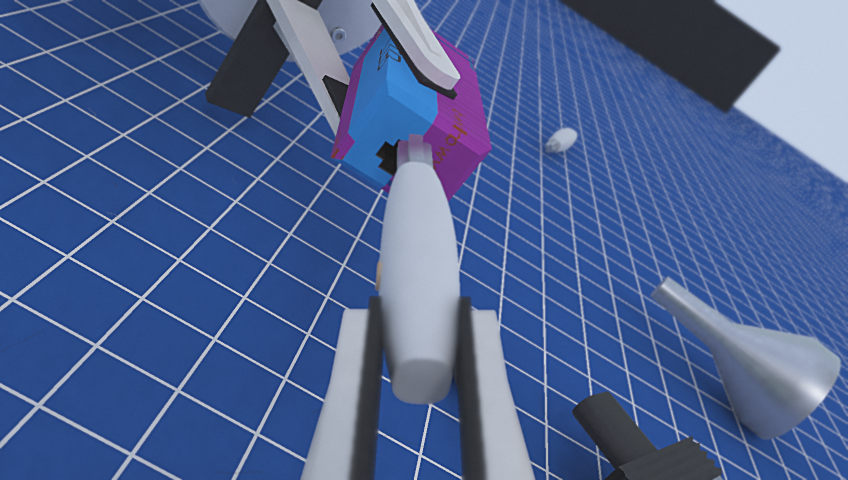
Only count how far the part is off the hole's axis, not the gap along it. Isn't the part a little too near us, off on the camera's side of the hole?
Yes

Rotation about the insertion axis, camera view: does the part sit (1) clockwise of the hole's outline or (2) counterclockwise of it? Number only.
2

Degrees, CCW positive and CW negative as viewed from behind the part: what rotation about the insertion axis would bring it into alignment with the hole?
-28°

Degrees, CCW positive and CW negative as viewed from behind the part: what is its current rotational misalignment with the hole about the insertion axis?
28°

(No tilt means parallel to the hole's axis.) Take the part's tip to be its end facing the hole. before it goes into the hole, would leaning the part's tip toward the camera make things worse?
yes

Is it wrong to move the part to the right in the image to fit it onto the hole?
Yes

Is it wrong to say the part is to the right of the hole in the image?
No

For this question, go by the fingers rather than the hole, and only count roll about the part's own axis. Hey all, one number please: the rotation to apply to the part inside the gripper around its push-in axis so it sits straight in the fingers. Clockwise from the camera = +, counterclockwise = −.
-7°

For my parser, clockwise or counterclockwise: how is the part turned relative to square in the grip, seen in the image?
clockwise
